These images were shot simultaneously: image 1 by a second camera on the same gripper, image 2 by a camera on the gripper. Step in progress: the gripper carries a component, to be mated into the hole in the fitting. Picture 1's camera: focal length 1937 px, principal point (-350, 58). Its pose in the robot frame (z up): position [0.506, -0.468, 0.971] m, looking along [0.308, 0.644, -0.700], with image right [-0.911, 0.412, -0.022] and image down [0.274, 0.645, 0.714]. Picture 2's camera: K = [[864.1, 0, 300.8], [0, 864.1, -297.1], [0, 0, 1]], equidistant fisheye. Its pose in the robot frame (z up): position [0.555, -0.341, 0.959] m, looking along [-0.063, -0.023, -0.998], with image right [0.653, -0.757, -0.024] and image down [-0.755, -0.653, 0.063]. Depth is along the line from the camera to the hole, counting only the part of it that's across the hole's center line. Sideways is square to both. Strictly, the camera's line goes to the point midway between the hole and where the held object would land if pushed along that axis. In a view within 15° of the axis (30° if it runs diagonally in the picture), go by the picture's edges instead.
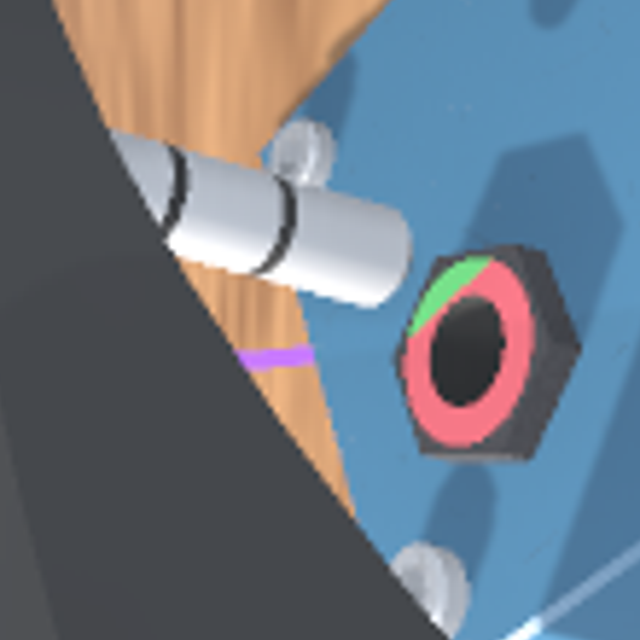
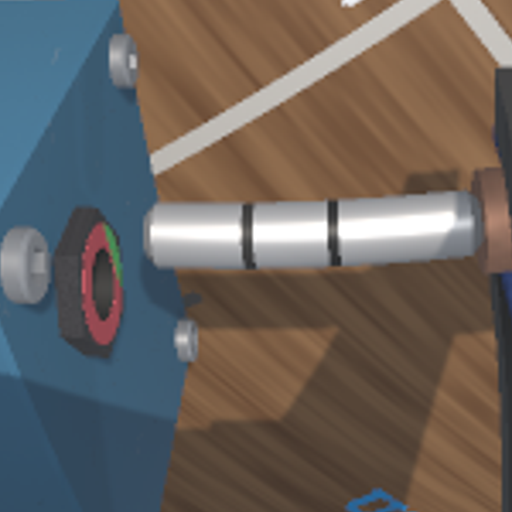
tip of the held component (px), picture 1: (388, 259)
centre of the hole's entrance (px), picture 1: (466, 350)
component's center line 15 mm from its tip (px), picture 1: (179, 202)
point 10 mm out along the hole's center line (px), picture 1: (321, 315)
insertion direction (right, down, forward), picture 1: [0.95, 0.24, 0.22]
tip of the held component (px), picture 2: (148, 234)
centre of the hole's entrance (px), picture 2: (103, 284)
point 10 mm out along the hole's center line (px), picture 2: (216, 285)
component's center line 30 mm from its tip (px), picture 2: (479, 221)
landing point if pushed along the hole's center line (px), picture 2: (116, 234)
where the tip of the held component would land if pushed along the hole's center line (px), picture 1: (430, 270)
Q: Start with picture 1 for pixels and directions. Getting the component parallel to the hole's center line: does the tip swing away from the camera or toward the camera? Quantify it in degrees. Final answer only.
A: toward, 2 degrees
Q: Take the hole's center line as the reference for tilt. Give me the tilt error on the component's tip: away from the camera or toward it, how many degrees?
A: Away from the camera, 2°
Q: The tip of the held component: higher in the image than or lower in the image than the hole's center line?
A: higher
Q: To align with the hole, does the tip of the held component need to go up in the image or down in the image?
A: down
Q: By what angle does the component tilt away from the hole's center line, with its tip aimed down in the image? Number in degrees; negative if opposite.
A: +1
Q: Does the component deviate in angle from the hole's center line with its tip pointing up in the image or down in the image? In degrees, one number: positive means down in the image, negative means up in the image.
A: +1
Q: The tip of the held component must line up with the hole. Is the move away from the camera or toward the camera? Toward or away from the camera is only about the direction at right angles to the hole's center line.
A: toward
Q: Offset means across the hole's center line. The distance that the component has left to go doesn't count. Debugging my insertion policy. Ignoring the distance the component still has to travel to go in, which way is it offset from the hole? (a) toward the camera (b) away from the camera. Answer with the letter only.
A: b
